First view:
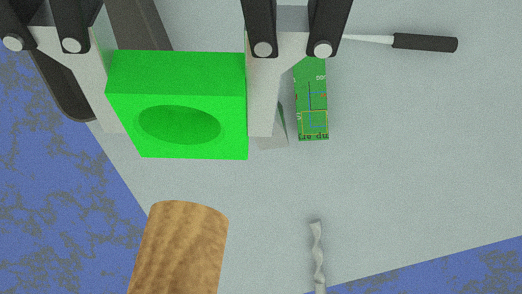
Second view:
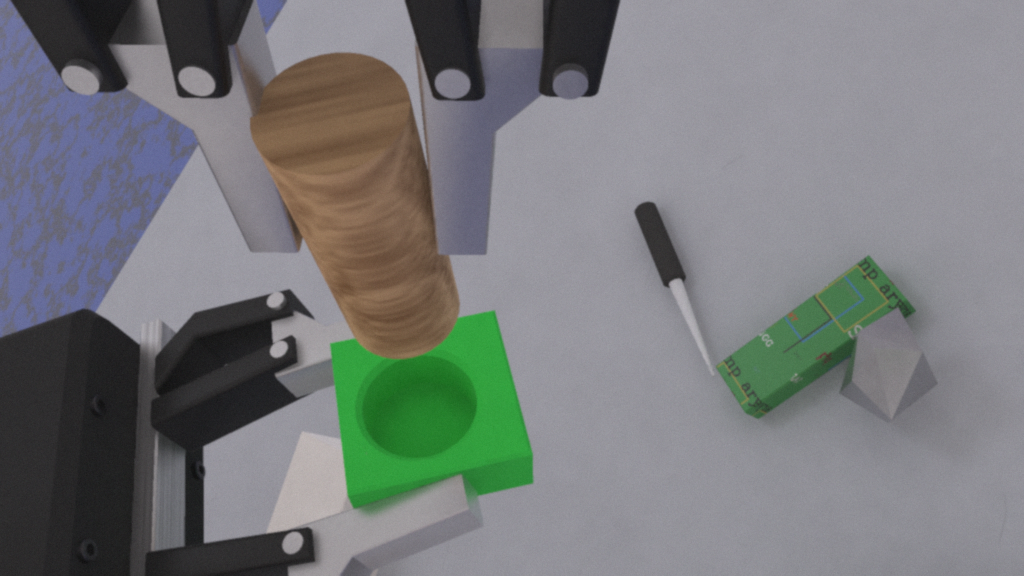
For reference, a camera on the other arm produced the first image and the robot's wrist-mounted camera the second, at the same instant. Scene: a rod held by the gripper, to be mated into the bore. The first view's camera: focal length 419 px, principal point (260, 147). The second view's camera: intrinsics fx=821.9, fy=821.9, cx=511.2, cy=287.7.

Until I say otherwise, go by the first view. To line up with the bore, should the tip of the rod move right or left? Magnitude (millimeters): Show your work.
Tip at (190, 216), bore at (179, 129)
Gap along the axis ≈ 27.5 mm
Pushed straight in, it lands at (199, 131)
Its miss has a component of 19.9 px right
Scale that way ≈ 3.27 px/mm
Offset = 19.9 / 3.27 = 6.1 mm
=> Left, 6.1 mm
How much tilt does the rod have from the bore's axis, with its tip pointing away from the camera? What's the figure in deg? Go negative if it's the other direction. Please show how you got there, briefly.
Tip at (190, 216)
10 mm back along its center line: (182, 251)
If it were straight, that would be at (186, 252)
The difference has a component of 0.4 px toward the camera
At about 0.85 px/mm, that's 0.4 / 0.85 = 0.5 mm
Its rear end leans asin(0.5 / 10) = 3° that way, so its tip points away from the camera
=> 3
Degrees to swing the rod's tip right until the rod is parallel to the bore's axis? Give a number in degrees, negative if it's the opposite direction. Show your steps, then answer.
Tip at (190, 216)
10 mm back along its center line: (182, 251)
If it were straight, that would be at (186, 252)
The difference has a component of 4.0 px left
At about 3.75 px/mm, that's 4.0 / 3.75 = 1.1 mm
Its rear end leans asin(1.1 / 10) = 6° that way, so its tip points right
=> -6
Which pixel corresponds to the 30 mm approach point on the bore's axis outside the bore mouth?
(166, 223)
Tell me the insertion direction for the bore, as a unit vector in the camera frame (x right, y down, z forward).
[0.03, -0.89, 0.46]
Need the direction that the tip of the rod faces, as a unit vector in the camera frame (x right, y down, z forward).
[0.12, -0.85, 0.51]
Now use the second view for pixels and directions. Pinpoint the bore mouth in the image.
(419, 401)
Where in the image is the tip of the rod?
(403, 307)
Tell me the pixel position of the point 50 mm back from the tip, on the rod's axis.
(341, 142)
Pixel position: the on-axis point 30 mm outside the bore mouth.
(401, 326)
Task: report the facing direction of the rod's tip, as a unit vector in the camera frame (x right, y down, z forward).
[0.07, 0.50, 0.86]
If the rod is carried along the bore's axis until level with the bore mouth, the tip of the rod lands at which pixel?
(419, 377)
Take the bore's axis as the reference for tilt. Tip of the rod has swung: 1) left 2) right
2
